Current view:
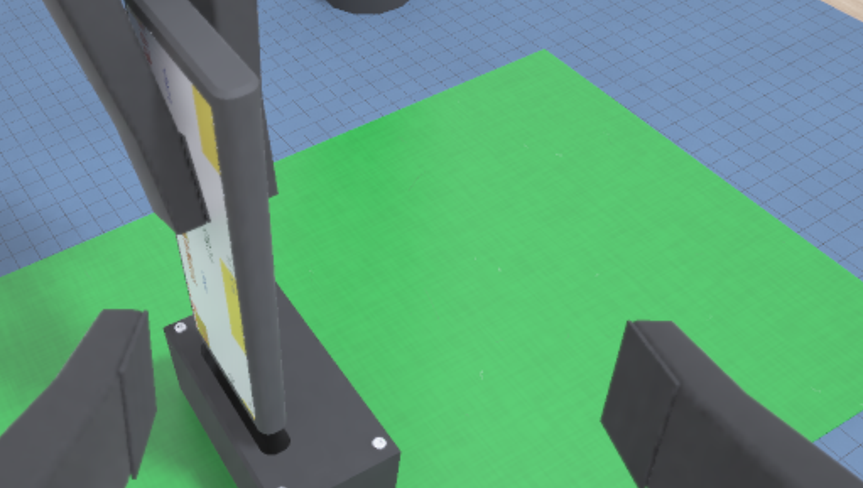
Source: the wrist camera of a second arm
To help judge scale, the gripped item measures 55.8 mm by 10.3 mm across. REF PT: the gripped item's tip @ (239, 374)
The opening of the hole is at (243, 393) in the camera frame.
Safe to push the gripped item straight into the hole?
Yes. It's lined up and straight, so guide it straight in.
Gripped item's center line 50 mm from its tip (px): (224, 276)
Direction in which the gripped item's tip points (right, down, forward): [0.05, 0.56, 0.83]
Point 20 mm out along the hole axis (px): (237, 360)
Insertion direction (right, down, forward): [0.05, 0.56, 0.83]
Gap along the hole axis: 11.6 mm
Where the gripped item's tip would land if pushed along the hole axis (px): (242, 392)
